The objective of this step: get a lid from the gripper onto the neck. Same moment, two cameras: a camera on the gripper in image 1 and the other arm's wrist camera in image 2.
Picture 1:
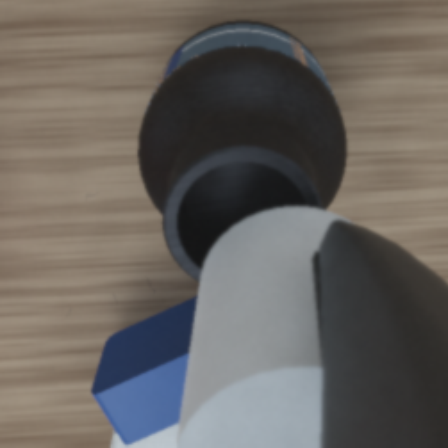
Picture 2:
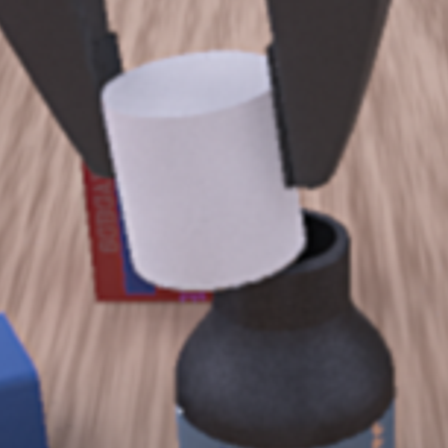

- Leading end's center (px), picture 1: (295,287)
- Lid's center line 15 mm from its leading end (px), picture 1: (299,374)
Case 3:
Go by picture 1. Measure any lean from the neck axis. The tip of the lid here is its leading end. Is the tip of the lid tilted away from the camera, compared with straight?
No
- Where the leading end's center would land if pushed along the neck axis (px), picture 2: (219,259)
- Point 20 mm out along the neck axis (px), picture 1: (243,315)
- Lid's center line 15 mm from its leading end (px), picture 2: (204,159)
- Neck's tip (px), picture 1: (243,223)
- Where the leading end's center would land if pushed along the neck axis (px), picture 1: (294,280)
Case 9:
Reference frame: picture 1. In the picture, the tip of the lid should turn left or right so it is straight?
left
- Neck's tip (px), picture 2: (279,237)
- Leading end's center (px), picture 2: (219,250)
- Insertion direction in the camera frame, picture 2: [0.03, 0.85, 0.52]
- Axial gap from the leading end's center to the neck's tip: 2 mm
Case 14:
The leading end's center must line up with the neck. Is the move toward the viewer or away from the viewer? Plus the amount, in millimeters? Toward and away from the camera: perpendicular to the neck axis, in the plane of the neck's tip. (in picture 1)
9 mm toward
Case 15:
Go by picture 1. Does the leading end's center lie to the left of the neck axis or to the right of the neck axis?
Right
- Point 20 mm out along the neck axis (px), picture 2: (275,119)
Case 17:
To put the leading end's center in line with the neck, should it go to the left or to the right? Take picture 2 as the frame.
Right
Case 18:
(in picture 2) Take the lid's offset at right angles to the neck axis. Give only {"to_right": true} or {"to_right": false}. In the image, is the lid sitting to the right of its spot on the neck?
{"to_right": false}
